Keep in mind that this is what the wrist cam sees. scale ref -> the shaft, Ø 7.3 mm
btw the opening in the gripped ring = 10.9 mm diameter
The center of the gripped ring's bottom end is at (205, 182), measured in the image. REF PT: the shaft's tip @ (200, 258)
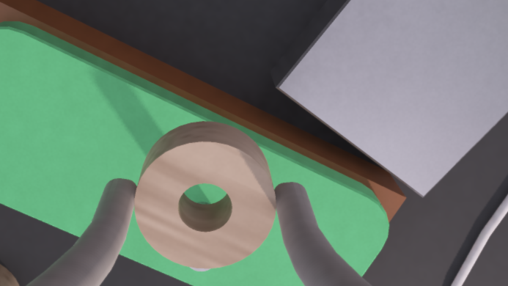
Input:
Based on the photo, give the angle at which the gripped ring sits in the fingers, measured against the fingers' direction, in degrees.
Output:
0
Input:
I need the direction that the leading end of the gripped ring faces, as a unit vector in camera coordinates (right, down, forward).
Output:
[0.02, -0.39, 0.92]
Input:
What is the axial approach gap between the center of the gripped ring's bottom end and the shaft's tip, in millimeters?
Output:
3.3
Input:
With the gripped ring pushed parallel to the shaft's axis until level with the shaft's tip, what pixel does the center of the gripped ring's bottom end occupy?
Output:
(205, 176)
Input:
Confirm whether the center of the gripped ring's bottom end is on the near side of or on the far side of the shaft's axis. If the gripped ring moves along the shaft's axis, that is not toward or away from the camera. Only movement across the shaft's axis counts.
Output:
Near side
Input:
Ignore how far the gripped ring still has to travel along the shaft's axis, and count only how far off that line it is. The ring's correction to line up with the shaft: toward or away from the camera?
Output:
Away
